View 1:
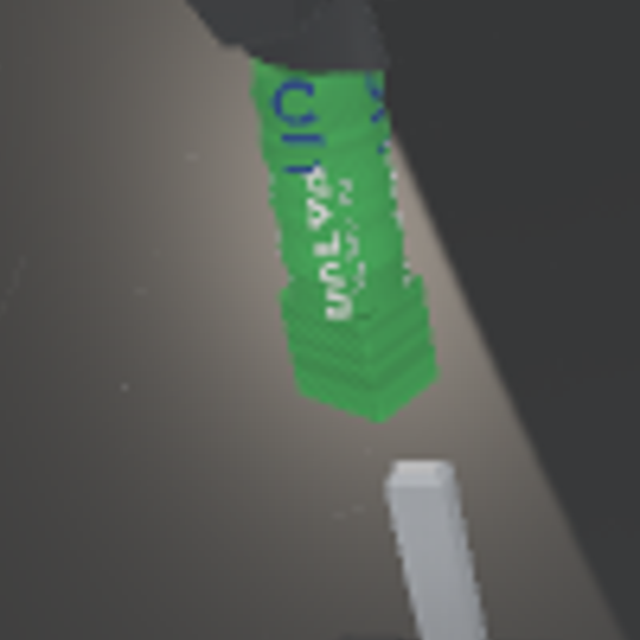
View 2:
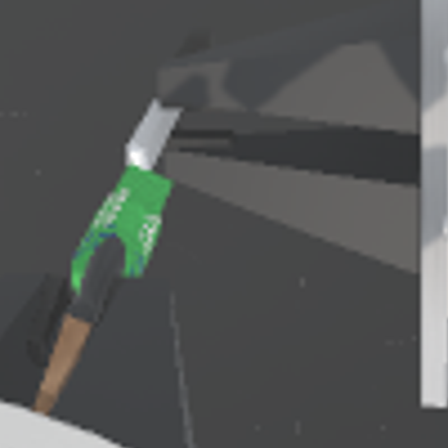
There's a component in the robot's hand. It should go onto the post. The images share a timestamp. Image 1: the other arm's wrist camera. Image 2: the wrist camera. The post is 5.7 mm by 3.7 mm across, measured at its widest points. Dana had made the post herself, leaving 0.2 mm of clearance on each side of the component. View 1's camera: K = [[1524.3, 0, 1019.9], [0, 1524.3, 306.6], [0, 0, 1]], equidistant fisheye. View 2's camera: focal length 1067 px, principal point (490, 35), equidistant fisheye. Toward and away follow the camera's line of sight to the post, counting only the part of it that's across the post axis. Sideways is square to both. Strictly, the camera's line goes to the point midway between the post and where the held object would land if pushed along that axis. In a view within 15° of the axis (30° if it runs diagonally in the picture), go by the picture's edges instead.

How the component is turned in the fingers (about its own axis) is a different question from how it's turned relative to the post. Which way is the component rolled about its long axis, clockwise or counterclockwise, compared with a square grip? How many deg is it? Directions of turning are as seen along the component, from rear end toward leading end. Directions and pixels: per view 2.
clockwise, 25°
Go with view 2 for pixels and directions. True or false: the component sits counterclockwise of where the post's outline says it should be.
False.
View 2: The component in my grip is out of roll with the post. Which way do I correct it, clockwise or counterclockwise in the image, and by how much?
Counterclockwise, by 25°.
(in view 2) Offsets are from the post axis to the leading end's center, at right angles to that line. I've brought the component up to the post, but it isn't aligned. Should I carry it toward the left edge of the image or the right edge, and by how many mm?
The left edge, 3.7 mm
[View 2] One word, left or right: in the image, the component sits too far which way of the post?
right
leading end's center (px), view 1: (368, 387)
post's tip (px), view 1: (417, 466)
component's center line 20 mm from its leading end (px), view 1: (331, 179)
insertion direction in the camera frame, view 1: [-0.05, 0.86, 0.50]
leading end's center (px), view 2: (141, 196)
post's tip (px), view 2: (136, 162)
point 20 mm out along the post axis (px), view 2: (112, 207)
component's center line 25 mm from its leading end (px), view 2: (110, 261)
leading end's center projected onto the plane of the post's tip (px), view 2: (153, 172)
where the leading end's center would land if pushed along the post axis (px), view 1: (389, 486)
